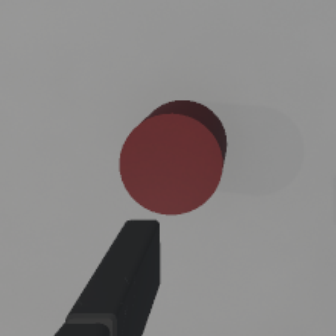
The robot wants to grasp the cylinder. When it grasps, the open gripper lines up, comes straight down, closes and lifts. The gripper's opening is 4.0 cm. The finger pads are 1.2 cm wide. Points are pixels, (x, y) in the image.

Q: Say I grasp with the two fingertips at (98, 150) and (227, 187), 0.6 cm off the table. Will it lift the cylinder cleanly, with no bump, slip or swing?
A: Yes
